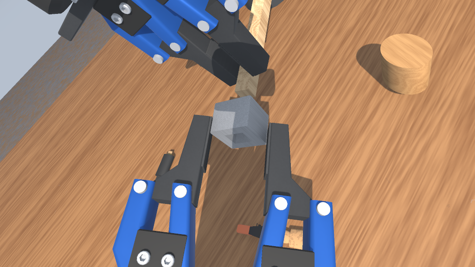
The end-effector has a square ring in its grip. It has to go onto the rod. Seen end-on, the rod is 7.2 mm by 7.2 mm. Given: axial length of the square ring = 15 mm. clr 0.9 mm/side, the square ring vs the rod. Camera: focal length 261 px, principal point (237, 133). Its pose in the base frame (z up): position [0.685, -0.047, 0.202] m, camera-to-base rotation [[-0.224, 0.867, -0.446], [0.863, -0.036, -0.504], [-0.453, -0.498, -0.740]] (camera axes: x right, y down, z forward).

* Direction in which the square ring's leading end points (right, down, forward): [0.12, -0.90, 0.43]

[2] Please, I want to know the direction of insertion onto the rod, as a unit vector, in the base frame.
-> [-0.99, 0.00, 0.12]

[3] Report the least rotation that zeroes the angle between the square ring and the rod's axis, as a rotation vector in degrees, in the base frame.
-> [-1, 2, -5]
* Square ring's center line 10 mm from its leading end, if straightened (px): (238, 129)

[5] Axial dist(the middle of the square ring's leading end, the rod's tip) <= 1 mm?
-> No

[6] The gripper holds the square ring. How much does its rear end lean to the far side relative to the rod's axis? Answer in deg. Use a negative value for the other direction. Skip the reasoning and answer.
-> -5

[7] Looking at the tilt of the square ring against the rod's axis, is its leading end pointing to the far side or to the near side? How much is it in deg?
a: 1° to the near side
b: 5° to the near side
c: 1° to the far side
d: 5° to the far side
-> d
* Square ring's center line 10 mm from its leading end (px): (239, 129)

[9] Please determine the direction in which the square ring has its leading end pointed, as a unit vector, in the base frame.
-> [-0.99, -0.08, 0.07]

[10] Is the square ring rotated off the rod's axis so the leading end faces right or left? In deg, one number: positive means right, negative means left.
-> -3

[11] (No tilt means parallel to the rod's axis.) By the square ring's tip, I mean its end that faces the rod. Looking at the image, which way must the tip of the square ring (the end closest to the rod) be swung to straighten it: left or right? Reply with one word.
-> right
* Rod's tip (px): (245, 94)
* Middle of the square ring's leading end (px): (242, 109)
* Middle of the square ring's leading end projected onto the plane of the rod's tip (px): (245, 94)

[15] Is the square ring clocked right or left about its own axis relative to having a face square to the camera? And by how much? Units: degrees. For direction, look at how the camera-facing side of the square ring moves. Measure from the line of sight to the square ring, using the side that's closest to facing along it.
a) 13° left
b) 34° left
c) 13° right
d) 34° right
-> b
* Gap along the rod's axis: 8.0 mm

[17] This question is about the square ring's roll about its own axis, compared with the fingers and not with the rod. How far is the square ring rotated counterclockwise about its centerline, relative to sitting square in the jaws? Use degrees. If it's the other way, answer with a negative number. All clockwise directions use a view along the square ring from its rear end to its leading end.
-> +31
